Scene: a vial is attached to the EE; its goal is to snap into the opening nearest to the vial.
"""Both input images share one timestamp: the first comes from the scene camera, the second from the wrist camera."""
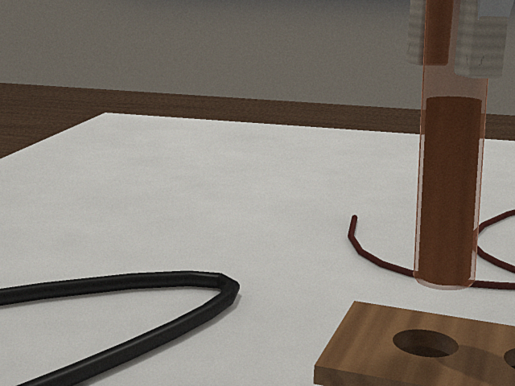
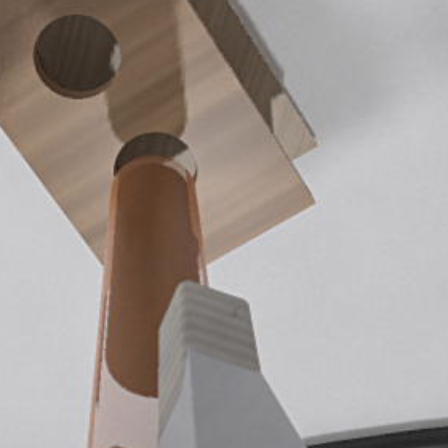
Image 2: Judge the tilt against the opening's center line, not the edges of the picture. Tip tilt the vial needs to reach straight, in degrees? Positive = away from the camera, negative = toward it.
+2°
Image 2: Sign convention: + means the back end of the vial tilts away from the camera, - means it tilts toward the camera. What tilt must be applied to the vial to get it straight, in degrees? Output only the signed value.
-2
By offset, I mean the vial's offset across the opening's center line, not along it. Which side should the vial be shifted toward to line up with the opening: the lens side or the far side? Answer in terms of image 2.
the far side
